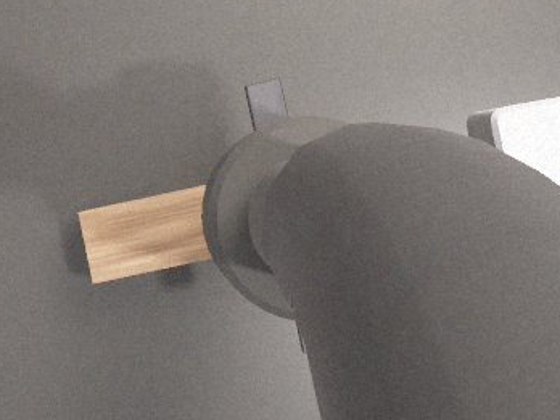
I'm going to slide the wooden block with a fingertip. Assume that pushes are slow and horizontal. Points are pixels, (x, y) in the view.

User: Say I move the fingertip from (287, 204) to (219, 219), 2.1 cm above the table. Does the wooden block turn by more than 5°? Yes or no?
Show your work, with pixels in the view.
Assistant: In the view, it goes mostly left.
The center of mass is at (158, 231).
The push's line passes through the center of mass.
Pushing left, through the center of mass, slides it with almost no turn.
Answer: No
